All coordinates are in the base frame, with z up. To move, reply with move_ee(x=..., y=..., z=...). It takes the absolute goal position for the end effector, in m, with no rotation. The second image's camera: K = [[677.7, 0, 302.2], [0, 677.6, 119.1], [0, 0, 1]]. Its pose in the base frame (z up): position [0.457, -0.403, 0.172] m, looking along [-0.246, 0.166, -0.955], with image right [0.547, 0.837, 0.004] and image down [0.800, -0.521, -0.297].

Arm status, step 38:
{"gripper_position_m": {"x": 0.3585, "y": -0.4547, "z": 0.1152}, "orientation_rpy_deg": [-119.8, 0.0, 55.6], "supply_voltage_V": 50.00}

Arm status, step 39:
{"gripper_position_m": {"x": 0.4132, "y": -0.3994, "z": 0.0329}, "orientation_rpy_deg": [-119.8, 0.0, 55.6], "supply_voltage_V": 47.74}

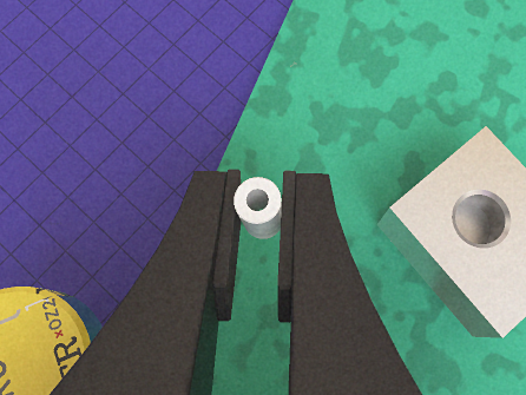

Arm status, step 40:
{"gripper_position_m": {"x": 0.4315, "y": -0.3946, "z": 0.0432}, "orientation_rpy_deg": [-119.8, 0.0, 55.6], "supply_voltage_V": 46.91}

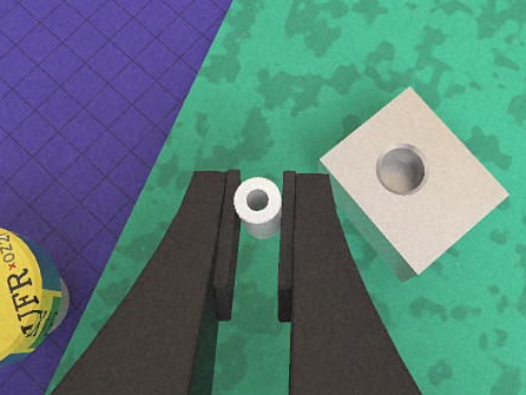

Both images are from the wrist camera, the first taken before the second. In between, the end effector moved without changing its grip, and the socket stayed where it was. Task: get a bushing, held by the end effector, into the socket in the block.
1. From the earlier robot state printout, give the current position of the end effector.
{"x": 0.4315, "y": -0.3946, "z": 0.0432}
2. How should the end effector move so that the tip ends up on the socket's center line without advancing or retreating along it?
move_ee(x=0.4370, y=-0.3619, z=0.0432)
